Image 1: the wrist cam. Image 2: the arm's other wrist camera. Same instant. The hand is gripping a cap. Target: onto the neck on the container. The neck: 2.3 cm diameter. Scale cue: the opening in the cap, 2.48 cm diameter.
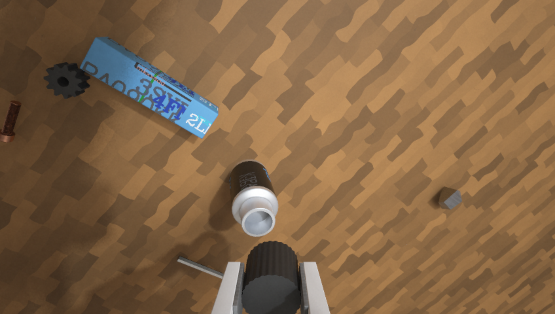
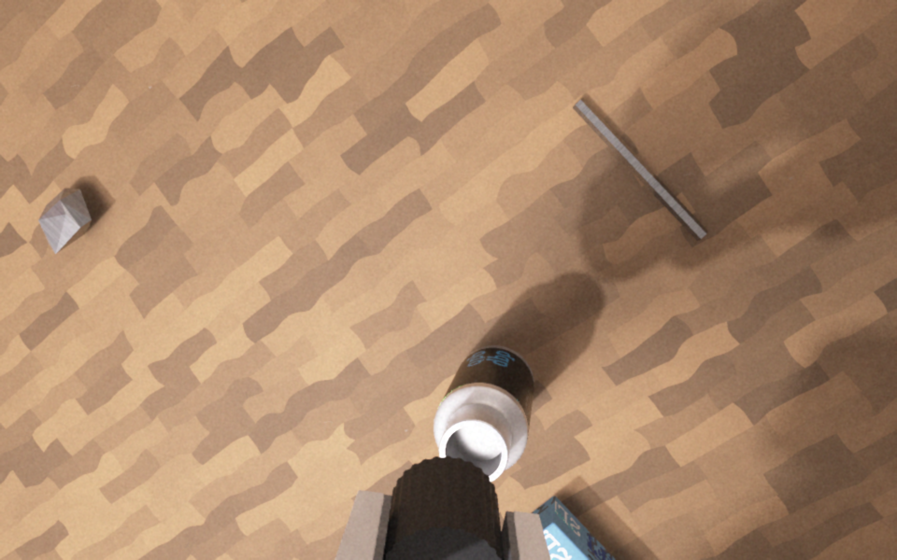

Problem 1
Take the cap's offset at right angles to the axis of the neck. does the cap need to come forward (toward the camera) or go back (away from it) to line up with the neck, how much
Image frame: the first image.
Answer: forward, 3 mm

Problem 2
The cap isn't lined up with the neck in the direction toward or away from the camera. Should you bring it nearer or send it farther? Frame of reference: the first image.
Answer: Nearer

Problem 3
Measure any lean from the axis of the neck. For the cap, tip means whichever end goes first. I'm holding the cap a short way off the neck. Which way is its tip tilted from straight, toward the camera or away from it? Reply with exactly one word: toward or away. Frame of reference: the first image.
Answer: away

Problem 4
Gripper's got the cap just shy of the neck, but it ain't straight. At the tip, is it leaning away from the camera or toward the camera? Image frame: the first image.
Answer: Away

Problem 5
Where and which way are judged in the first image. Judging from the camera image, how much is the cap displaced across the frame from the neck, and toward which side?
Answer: 3 mm toward the right

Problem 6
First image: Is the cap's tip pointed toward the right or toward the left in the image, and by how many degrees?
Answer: Toward the right, 9°
